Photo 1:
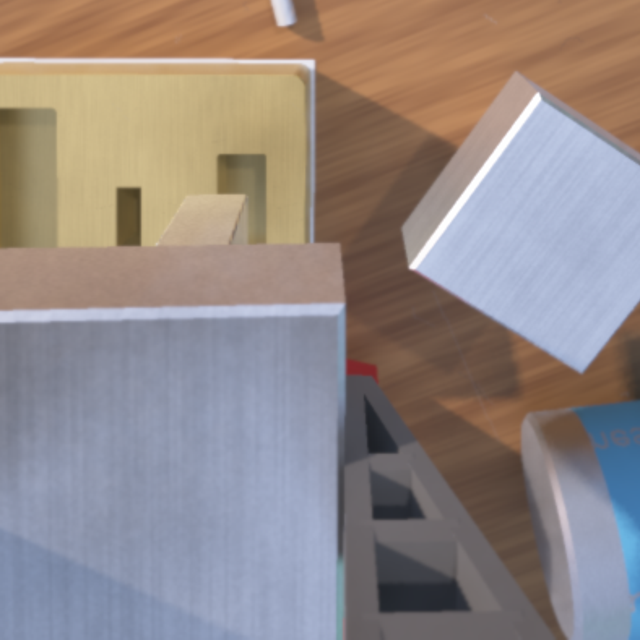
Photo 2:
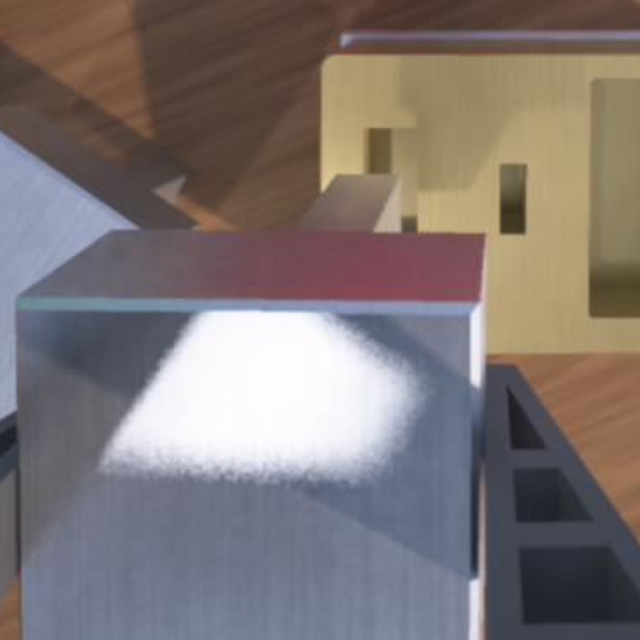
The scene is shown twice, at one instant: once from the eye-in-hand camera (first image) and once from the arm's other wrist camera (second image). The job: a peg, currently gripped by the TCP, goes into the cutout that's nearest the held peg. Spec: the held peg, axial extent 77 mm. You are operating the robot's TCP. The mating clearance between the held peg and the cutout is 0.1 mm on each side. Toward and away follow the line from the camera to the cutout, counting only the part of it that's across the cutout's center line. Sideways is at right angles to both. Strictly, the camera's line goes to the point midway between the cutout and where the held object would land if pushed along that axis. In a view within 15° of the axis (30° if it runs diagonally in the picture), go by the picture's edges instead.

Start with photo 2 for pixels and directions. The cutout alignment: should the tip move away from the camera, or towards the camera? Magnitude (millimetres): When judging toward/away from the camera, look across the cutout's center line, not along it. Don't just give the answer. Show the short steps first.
Photo 2: tip at (367, 262), cutout at (390, 199)
Photo 1: tip at (216, 275), cutout at (241, 219)
Let g be the gap along the axis, d the offset away from photo 2's camera, and s the offset to the right in photo 2
s ≈ 0.0 mm
In photo 2 it looks 14.1 mm out along the axis: 0.34 g + 0.94 d = 14.1
In photo 1 it looks 14.0 mm out along the axis: 0.34 g - 0.94 d + 0.07 s = 14.0
Solving: g = 41.3 mm, d = 0.1 mm
So: Towards, 0.1 mm

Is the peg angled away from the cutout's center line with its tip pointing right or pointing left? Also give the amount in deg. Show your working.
Tip at (367, 262)
50 mm back along its center line: (306, 398)
If it were straight, that would be at (318, 400)
The difference has a component of 11.7 px left
At about 6.53 px/mm, that's 11.7 / 6.53 = 1.8 mm
Its back end leans asin(1.8 / 50) = 2° that way, so its tip points right
So: Right, 2 deg

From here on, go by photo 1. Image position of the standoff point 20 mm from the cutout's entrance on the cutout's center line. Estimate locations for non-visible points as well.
(231, 243)

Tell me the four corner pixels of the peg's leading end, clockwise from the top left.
(185, 194), (247, 194), (247, 354), (186, 356)

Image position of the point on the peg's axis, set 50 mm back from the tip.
(173, 398)

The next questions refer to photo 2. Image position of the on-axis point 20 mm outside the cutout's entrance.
(380, 226)

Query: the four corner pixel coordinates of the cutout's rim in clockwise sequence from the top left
(363, 127), (417, 127), (417, 270), (363, 270)

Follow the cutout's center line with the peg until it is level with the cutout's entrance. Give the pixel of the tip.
(390, 199)

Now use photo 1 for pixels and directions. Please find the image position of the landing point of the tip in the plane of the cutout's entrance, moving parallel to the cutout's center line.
(241, 219)

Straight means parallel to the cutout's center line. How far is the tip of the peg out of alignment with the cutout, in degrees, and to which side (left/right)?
2 degrees, left

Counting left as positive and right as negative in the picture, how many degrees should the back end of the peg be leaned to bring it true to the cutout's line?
2°
